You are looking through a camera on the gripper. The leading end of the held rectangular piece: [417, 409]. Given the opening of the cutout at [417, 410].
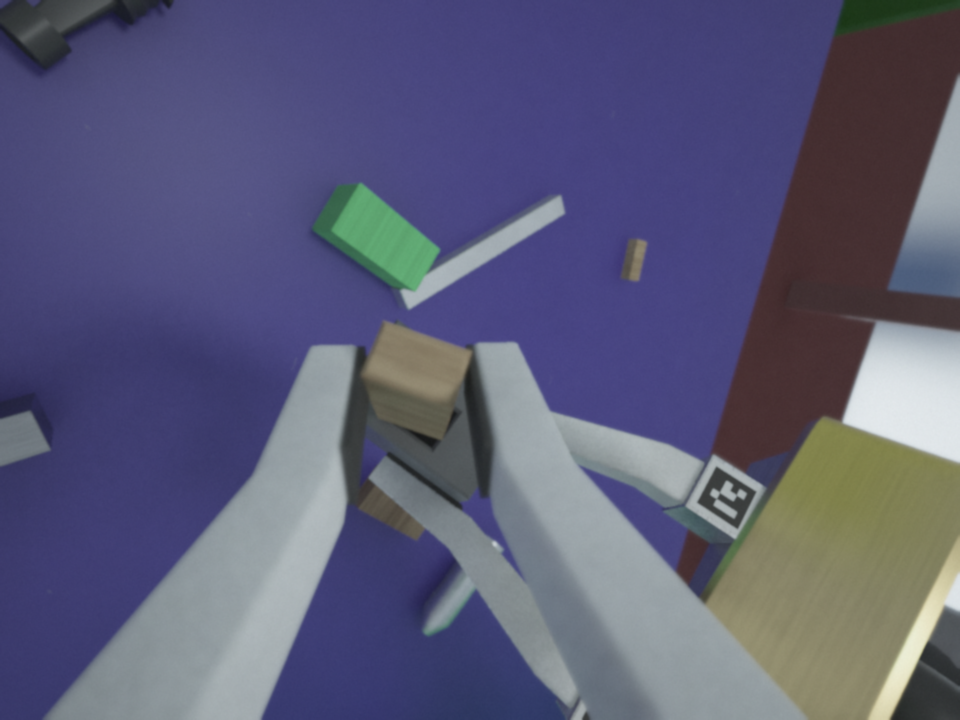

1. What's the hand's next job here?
Turn the held rectangular piece 17 degrees clockwise, as seen from its back end. Then push it straight in.

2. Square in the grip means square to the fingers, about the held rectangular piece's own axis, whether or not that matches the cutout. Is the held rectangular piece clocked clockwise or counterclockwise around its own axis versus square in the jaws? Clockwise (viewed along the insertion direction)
clockwise
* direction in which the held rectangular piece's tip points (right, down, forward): [-0.10, 0.27, 0.96]
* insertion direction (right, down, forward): [-0.10, 0.27, 0.96]

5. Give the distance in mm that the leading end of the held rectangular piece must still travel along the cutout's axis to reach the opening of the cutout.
Unclear from nearly end-on: probably 0 to 6 mm. A look from the side would help.
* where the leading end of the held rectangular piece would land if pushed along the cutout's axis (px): [417, 410]
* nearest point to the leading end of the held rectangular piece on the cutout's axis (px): [417, 409]
